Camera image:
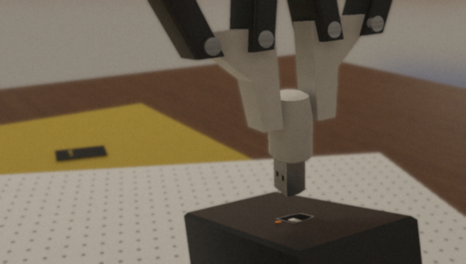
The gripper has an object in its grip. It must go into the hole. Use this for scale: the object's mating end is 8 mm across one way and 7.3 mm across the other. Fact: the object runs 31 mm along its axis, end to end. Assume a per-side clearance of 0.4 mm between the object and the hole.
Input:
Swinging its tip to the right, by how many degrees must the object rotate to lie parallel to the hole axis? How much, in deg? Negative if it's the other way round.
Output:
6
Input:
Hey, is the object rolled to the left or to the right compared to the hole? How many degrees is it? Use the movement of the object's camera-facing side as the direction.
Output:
Left, 5°
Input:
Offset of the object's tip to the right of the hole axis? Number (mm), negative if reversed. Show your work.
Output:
Tip at (290, 189), hole at (296, 217)
Gap along the axis ≈ 9.0 mm
Pushed straight in, it lands at (293, 217)
Its miss has a component of 2.2 px to the left
Scale that way ≈ 3.18 px/mm
Offset = 2.2 / 3.18 = 0.7 mm
So: -0.7
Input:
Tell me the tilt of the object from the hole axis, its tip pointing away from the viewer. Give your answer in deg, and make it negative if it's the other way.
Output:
17
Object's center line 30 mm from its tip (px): (289, 98)
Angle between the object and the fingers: 8°
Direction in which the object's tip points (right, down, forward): [0.05, 0.93, 0.36]
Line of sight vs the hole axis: 76°
